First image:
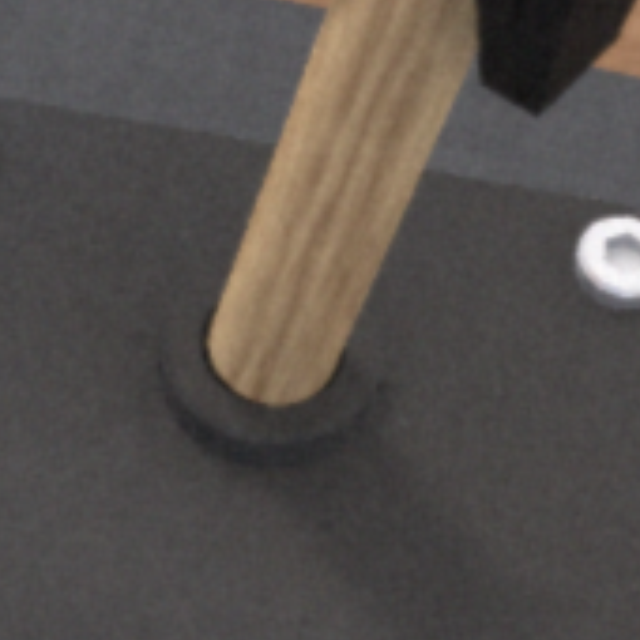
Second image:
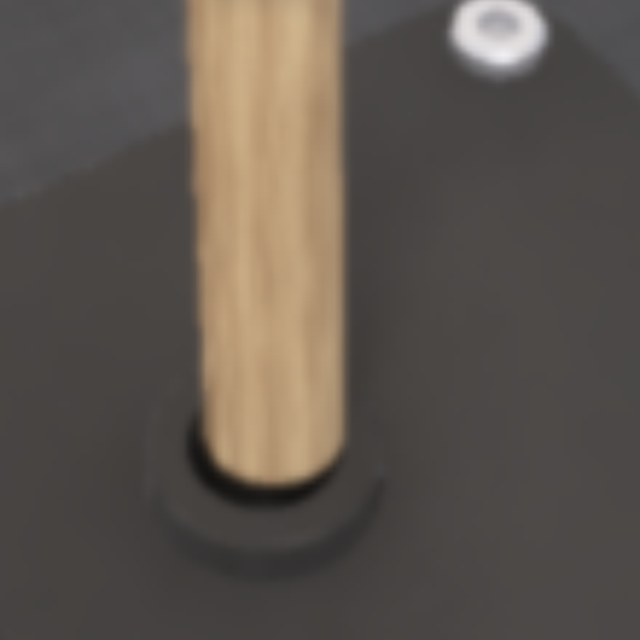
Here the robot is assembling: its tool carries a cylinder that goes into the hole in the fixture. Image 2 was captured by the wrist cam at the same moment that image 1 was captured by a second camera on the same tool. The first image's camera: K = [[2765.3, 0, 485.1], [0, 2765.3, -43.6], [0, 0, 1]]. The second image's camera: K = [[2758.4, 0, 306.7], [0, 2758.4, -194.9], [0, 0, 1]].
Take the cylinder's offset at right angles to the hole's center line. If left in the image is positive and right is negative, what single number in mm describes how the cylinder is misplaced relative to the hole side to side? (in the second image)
-0.6 mm

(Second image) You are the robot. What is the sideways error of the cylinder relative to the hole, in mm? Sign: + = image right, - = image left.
+0.6 mm

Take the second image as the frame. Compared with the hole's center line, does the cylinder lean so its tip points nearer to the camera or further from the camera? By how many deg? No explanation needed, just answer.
nearer, 8°

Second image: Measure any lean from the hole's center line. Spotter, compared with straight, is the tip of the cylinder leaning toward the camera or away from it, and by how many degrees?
Toward the camera, 8°

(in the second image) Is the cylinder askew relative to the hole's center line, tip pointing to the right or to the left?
right

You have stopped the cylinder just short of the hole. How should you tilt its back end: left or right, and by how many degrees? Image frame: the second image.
Right, 2°
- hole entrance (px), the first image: (274, 342)
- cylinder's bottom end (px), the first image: (272, 346)
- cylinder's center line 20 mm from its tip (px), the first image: (343, 172)
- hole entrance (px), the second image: (264, 443)
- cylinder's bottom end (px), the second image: (275, 431)
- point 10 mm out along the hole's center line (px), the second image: (265, 329)
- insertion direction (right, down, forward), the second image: [-0.02, 0.76, 0.65]
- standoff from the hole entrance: 0.7 mm
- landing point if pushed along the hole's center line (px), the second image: (275, 438)
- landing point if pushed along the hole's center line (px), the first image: (272, 352)
